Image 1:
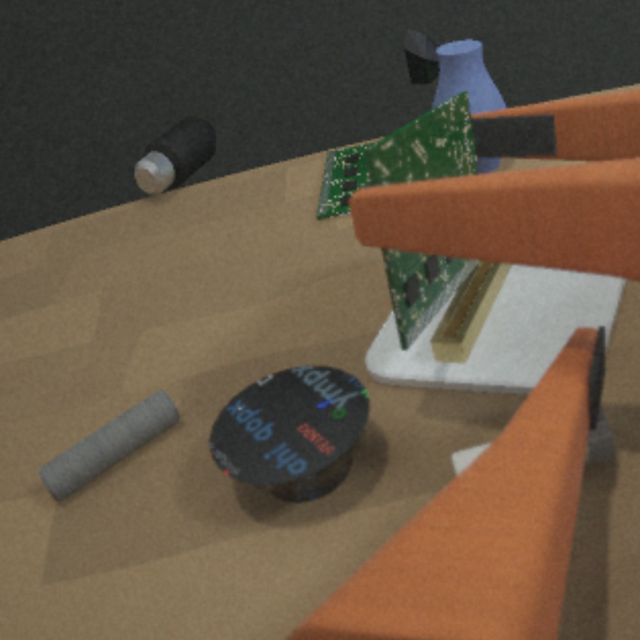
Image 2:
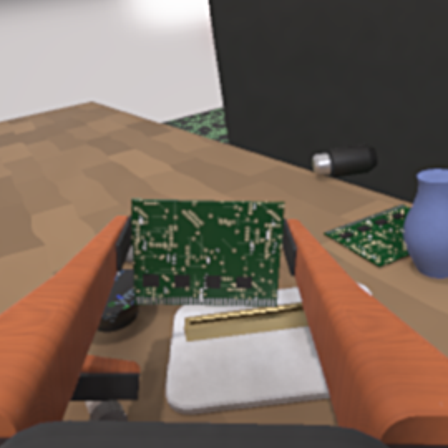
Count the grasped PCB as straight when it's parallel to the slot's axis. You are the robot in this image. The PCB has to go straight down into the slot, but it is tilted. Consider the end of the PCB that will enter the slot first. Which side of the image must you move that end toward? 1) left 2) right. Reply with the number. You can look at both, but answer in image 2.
2
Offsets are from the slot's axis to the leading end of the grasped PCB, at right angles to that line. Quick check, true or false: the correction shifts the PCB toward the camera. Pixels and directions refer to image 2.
True
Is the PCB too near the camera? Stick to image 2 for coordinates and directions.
No
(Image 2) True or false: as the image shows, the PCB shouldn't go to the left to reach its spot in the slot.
True
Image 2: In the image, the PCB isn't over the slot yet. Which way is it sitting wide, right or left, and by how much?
Left, 25 mm
